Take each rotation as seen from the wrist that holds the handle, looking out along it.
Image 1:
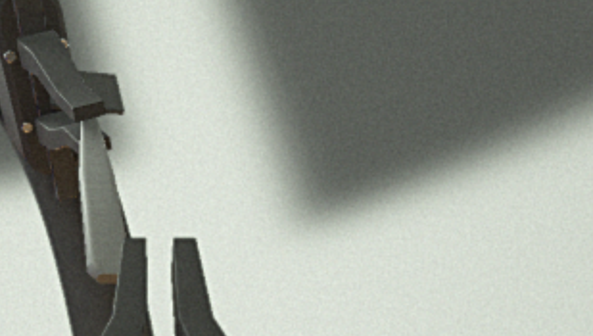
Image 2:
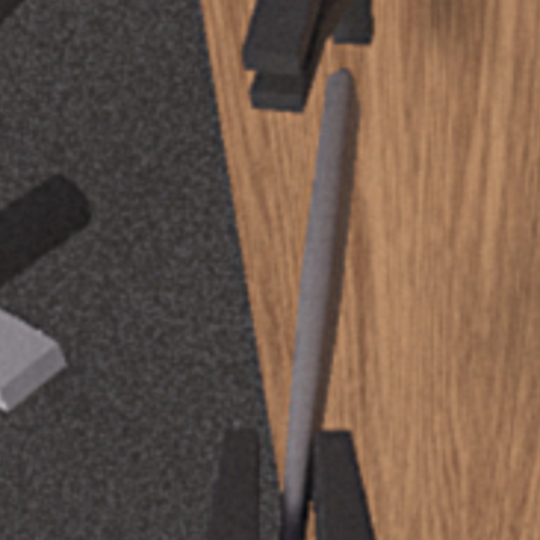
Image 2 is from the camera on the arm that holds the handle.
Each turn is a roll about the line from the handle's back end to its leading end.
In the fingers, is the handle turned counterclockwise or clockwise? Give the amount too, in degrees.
counterclockwise, 15°
